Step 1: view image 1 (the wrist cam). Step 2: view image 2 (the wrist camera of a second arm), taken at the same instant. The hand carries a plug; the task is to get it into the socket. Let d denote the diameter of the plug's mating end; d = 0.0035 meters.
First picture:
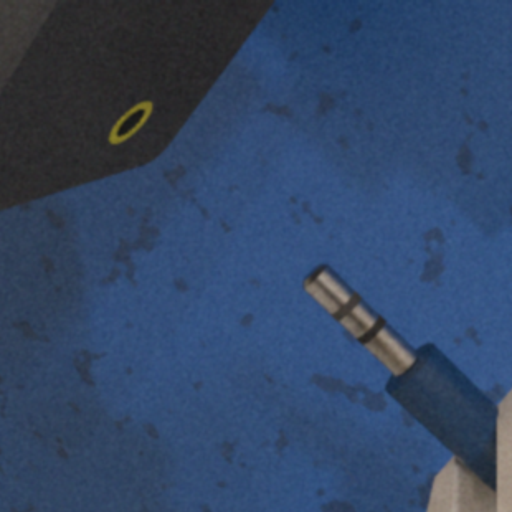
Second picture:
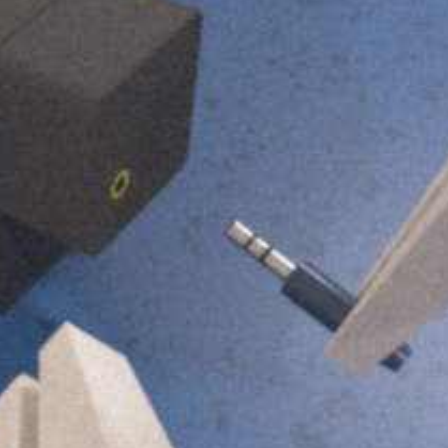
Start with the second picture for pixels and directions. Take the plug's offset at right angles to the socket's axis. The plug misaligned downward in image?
No
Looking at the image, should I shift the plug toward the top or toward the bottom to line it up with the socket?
Shift it toward the bottom of the image.
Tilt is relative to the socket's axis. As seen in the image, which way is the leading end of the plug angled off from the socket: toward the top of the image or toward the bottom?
top
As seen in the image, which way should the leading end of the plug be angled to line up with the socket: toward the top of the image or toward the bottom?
bottom
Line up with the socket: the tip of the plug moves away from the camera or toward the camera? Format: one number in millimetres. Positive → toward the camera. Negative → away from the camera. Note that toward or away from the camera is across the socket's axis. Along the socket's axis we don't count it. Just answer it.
1
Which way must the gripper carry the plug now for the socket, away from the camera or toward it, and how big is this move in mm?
Toward the camera, 1 mm.
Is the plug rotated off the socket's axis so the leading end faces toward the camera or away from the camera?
toward
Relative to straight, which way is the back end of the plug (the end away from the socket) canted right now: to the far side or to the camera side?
Far side
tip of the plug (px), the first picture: [311, 272]
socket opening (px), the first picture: [130, 122]
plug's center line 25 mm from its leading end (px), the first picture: [479, 434]
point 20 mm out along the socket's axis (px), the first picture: [290, 268]
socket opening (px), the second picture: [120, 184]
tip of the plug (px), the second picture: [230, 227]
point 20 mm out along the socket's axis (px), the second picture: [216, 229]
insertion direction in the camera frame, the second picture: [-0.83, -0.44, 0.34]
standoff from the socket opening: 22 mm
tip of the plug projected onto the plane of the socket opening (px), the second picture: [124, 178]
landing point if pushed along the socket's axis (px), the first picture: [136, 111]
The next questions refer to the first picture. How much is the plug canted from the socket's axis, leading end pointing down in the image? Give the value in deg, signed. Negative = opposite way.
-1
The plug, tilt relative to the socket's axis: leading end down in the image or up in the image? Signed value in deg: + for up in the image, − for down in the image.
1
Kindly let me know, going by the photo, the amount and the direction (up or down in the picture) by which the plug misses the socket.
Up, 1 mm
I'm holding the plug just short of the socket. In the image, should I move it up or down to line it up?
down
